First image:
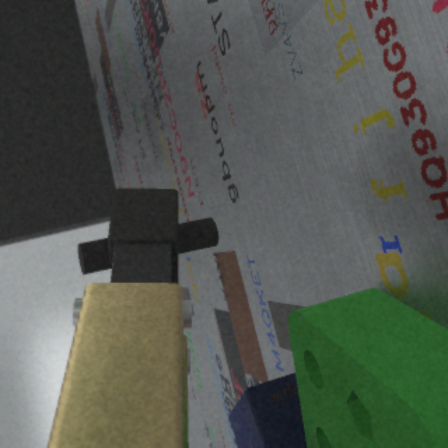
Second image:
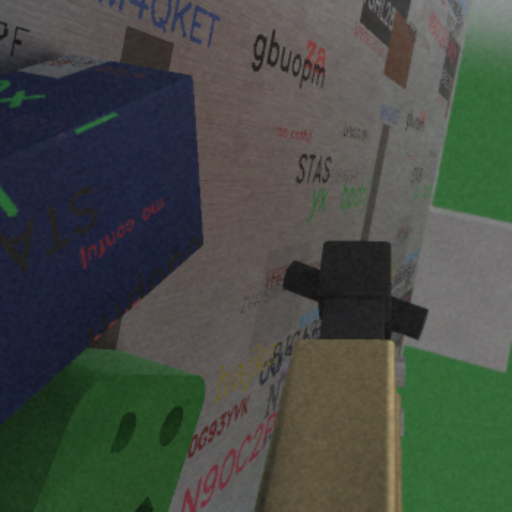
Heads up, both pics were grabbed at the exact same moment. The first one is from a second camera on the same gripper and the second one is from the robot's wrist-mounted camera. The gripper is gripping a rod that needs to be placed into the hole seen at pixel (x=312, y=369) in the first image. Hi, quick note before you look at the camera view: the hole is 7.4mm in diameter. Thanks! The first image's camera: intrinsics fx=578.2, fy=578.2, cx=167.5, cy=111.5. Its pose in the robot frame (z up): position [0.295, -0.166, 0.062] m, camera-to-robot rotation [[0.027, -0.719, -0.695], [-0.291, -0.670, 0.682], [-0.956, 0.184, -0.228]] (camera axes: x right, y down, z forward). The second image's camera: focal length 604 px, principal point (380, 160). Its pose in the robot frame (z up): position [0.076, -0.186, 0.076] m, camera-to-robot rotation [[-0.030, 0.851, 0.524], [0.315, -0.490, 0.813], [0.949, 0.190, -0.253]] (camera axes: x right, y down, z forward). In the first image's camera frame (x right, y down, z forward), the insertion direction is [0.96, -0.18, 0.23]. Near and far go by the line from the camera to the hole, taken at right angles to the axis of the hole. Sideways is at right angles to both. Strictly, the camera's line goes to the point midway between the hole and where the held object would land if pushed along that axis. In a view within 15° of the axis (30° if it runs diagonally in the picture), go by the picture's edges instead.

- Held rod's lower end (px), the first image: (212, 231)
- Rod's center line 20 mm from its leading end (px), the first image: (136, 247)
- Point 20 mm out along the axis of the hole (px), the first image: (218, 399)
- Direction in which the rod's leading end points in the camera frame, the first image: [0.94, -0.12, 0.32]
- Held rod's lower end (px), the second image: (289, 274)
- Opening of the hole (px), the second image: (171, 425)
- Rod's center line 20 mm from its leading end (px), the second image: (368, 304)
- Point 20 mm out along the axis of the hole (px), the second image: (266, 458)
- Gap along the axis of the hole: 6 mm
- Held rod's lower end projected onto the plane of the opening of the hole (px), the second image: (266, 268)
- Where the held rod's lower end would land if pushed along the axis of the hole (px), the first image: (235, 226)

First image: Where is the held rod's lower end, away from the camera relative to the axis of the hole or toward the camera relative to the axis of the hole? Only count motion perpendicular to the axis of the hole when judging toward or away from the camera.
Away

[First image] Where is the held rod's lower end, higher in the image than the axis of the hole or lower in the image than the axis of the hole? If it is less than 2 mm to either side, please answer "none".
Higher

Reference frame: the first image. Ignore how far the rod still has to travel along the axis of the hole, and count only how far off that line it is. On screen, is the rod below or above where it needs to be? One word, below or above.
above

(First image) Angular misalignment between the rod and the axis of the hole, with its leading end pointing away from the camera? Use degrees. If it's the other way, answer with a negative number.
6

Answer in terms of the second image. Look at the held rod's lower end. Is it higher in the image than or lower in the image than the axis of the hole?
Higher
